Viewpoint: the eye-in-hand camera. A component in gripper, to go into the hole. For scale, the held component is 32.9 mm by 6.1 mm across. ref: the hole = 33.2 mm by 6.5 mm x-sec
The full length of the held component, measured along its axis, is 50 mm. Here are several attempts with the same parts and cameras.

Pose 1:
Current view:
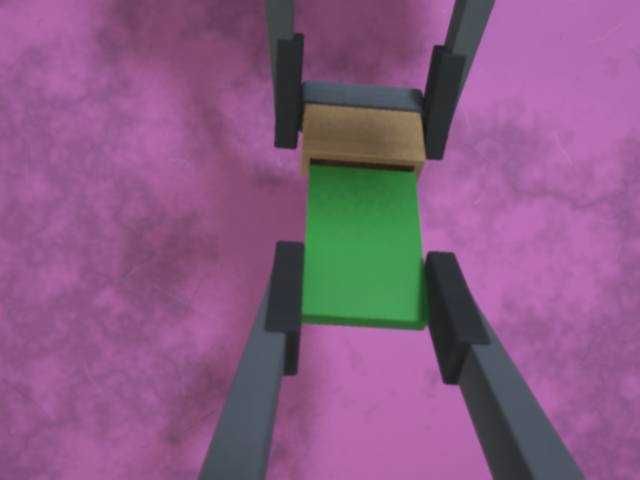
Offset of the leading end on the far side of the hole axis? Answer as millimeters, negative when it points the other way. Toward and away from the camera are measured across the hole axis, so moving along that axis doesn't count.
0.0

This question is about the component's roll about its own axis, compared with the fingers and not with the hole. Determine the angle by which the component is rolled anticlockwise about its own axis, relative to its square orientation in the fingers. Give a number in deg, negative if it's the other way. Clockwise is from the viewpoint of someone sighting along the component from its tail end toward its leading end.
0

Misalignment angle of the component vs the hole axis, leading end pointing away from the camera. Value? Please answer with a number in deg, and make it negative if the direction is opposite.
0

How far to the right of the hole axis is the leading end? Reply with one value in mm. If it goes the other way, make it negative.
0.0

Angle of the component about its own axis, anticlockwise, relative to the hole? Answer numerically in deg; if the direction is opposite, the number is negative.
0
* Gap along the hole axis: 2.6 mm

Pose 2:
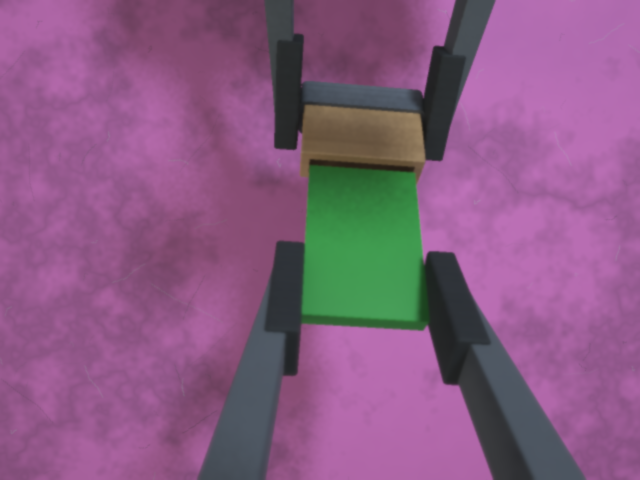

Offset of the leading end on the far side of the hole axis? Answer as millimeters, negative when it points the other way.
0.0

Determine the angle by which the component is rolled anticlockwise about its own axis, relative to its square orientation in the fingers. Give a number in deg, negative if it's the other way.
0

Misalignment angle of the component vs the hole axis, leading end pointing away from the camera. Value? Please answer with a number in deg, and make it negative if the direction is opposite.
0

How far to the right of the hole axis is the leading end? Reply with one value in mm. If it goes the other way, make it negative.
0.0

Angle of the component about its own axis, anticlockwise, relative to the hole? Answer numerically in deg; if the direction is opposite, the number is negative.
0
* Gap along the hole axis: 2.3 mm

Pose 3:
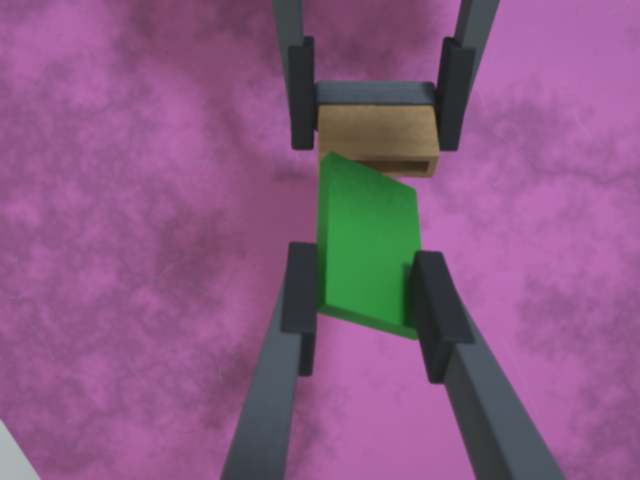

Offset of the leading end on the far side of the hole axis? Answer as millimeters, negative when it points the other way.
-3.0

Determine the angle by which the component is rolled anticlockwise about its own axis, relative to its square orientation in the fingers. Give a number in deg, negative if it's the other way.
-27

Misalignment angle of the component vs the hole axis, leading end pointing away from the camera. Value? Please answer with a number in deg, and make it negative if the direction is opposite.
4

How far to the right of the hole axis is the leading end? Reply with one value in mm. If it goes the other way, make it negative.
-2.5

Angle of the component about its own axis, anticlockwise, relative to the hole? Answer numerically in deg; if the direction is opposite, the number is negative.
-31
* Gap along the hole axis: 5.7 mm

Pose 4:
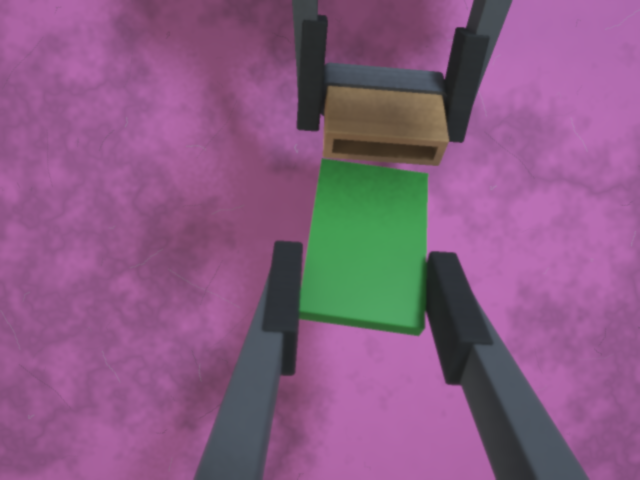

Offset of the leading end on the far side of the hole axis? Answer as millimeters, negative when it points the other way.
0.2

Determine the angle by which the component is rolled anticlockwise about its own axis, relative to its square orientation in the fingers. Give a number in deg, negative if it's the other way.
0

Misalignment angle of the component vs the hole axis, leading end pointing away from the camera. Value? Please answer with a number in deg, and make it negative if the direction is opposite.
-3

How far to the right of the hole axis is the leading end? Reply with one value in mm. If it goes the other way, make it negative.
-3.7

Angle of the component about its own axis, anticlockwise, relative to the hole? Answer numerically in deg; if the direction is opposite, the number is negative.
0
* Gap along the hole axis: 8.6 mm

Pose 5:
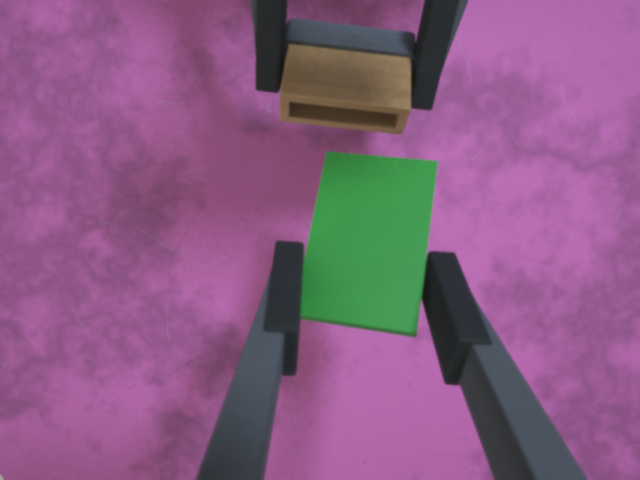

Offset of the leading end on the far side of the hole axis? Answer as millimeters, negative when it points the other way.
5.5

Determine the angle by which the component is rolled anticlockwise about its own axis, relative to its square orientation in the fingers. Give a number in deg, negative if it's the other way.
13

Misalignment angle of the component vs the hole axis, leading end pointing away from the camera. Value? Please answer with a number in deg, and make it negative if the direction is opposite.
-9

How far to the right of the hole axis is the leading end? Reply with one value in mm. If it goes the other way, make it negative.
12.2

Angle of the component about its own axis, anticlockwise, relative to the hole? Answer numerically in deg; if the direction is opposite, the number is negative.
12
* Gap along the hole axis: 12.1 mm

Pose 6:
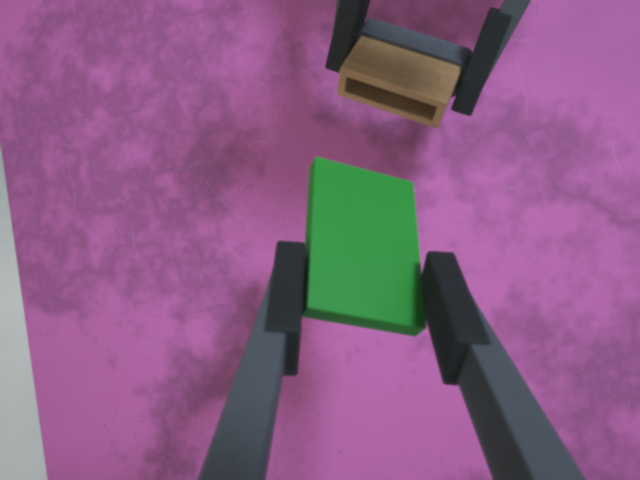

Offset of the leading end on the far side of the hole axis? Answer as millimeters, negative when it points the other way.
2.0

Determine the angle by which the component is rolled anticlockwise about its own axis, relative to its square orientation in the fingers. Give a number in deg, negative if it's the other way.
-15

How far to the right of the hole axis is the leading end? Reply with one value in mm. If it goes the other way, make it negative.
3.3

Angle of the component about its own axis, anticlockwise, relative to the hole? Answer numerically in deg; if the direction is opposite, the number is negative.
-15
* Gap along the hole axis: 35.2 mm

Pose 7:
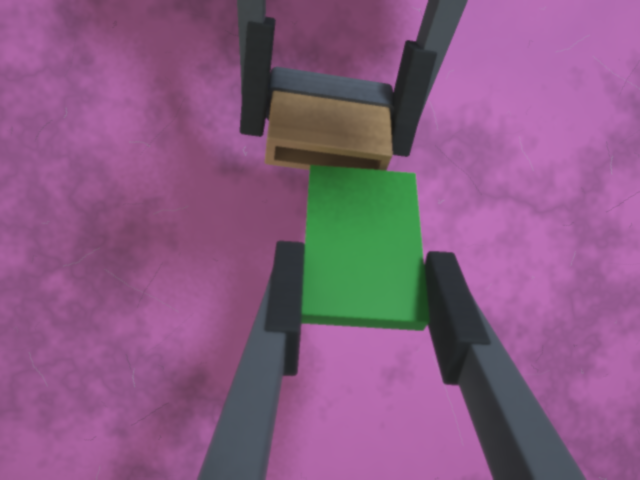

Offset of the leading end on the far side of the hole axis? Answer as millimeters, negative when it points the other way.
3.8

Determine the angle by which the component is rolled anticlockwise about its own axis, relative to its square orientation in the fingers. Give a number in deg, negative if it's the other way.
0

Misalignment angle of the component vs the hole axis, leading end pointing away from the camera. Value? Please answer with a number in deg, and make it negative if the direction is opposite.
0

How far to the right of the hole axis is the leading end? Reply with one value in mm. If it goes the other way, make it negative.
10.7

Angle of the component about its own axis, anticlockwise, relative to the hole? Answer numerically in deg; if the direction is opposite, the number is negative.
5
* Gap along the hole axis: 2.7 mm

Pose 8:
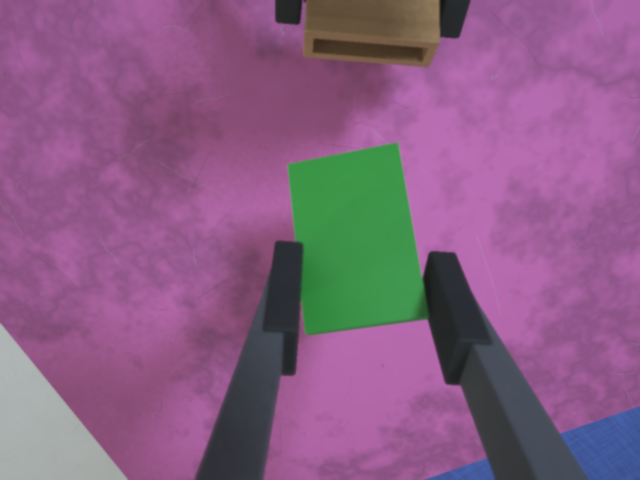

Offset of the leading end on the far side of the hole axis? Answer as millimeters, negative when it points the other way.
9.9

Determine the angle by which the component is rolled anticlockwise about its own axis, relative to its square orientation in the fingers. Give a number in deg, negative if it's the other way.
15

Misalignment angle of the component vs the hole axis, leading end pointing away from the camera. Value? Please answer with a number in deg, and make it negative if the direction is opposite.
0

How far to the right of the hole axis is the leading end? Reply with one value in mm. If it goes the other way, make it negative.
-6.5

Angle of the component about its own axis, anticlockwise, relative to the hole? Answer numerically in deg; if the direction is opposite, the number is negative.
15
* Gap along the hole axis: 29.7 mm
